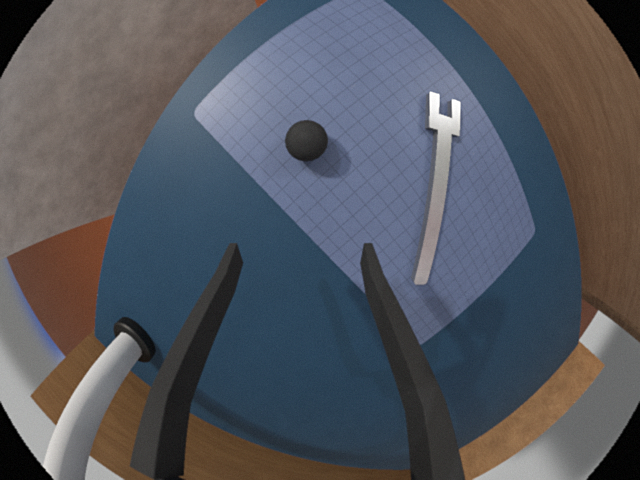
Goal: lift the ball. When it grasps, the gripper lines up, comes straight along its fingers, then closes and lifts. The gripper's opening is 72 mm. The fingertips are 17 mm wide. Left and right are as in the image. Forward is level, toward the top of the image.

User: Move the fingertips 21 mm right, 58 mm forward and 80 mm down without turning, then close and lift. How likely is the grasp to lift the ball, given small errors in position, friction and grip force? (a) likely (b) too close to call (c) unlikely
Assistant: c

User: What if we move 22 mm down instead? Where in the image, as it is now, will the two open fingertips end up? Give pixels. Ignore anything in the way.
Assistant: (250, 242) and (355, 242)

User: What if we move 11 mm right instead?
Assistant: (258, 253) and (380, 253)

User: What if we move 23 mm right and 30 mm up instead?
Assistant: (267, 276) and (418, 274)

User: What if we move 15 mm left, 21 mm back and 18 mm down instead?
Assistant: (232, 272) and (333, 273)

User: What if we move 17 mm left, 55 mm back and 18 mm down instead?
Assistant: (237, 310) and (329, 313)

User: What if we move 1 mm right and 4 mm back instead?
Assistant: (242, 260) and (362, 260)

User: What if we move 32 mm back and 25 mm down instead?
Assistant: (256, 281) and (352, 282)

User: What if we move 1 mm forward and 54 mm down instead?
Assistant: (261, 229) and (349, 229)
